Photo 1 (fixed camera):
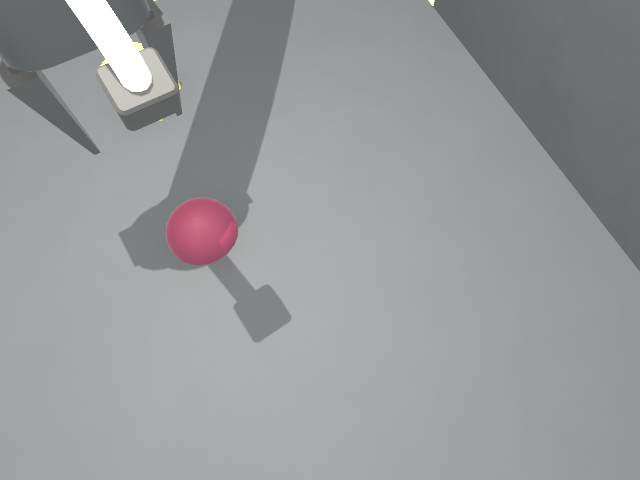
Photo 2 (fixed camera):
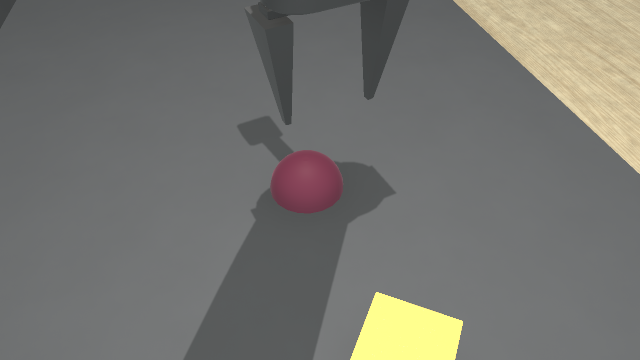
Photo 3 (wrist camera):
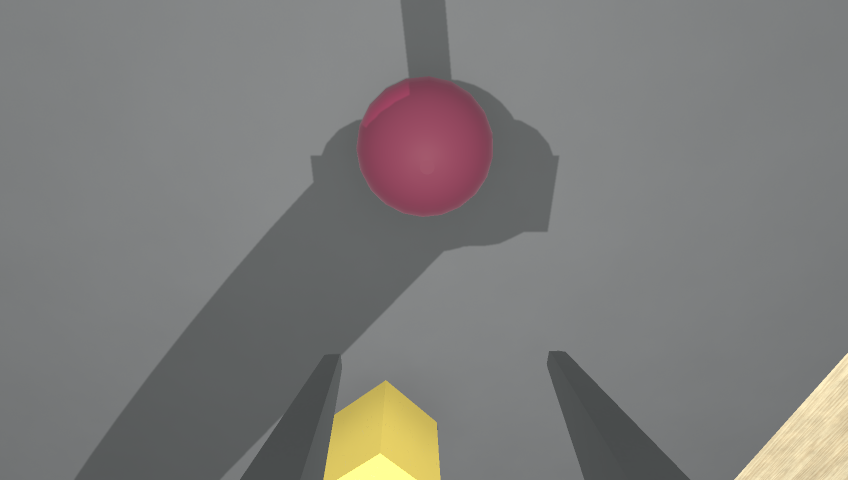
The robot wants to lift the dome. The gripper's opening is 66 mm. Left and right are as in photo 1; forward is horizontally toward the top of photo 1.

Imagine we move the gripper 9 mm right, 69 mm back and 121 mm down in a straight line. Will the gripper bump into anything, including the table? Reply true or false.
true
